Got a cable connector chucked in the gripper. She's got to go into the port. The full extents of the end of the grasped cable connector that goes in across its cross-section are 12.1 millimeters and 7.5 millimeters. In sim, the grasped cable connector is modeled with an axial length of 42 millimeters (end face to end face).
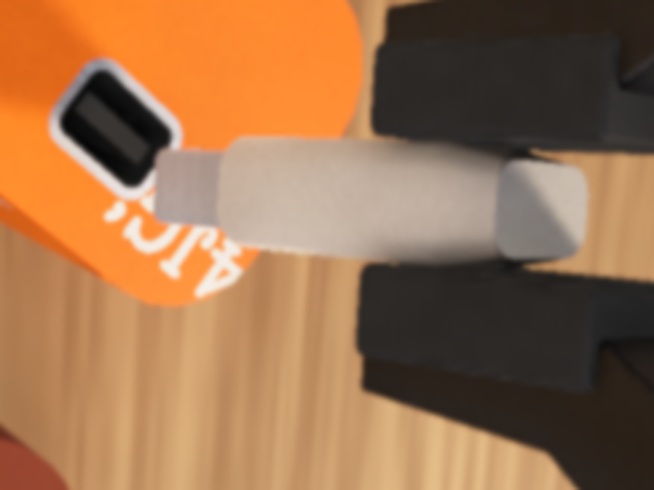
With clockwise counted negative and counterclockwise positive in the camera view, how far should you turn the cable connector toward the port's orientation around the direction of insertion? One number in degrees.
-31°
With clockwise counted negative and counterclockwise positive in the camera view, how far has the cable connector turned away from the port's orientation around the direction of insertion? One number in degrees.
+31°
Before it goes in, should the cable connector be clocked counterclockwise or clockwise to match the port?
clockwise
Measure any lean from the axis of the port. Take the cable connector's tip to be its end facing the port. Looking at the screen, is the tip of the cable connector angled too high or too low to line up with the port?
Too low
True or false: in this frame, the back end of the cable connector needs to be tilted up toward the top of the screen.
False
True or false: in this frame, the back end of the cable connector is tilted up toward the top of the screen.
True
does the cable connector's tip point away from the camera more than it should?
no
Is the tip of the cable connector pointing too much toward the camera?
Yes
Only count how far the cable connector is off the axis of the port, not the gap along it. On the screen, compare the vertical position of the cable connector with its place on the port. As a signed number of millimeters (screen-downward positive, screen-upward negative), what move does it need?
-2.3 mm
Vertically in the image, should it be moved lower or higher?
Higher
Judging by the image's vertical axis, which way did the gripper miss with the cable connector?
Down
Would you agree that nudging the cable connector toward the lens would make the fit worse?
No
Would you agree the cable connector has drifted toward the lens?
No
